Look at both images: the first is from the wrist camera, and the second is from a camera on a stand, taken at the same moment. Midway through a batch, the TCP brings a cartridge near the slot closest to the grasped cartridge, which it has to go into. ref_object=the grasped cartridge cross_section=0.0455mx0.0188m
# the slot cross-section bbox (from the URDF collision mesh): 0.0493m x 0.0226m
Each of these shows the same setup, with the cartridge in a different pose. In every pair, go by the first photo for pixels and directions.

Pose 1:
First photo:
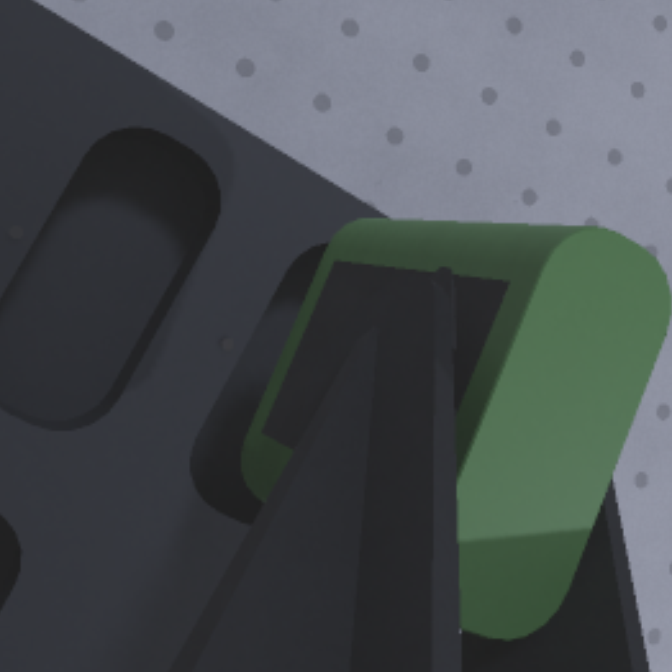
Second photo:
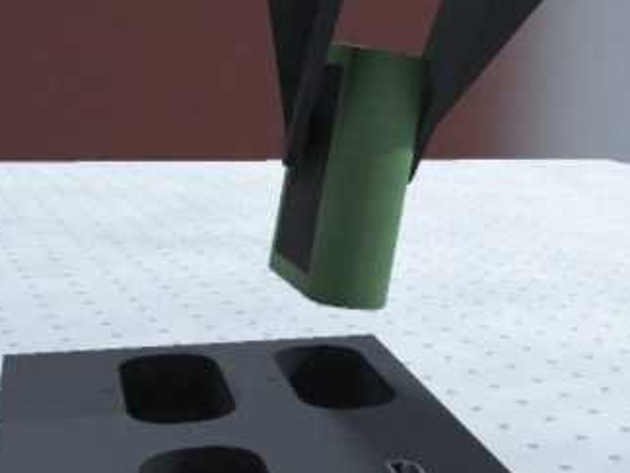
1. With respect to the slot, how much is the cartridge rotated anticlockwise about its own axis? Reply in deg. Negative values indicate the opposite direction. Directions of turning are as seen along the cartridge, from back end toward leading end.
+5
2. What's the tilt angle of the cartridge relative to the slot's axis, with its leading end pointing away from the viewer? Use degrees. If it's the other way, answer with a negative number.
-7
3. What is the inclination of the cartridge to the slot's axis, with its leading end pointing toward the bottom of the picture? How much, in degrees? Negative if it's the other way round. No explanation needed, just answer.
-1
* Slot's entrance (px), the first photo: (301, 383)
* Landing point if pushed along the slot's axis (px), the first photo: (303, 356)

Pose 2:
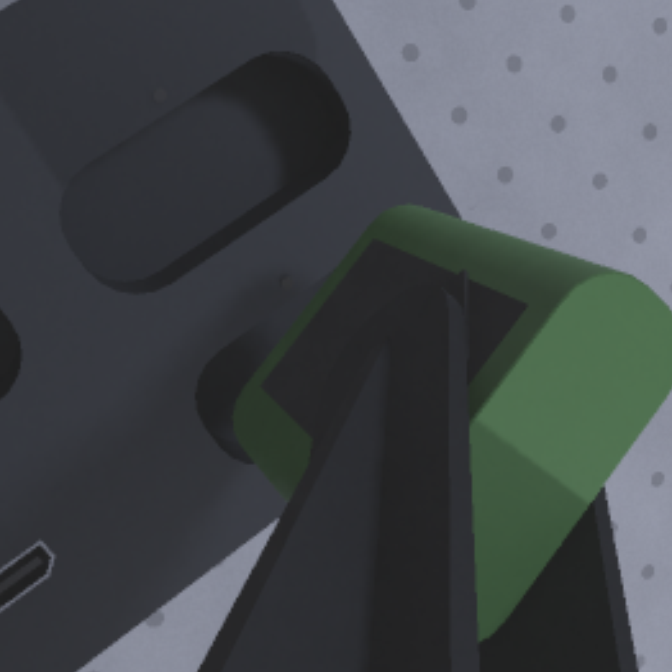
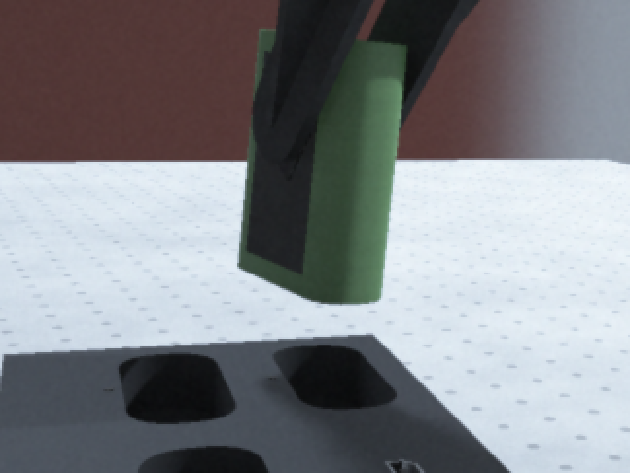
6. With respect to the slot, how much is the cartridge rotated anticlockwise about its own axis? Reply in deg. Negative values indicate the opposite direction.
+18
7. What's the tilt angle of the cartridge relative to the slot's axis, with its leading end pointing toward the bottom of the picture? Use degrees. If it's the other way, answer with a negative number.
-3
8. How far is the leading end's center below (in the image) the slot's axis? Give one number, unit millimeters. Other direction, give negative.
-6.2
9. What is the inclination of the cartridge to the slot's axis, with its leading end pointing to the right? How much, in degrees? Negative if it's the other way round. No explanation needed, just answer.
-2
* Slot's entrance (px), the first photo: (331, 349)
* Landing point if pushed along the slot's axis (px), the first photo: (312, 315)
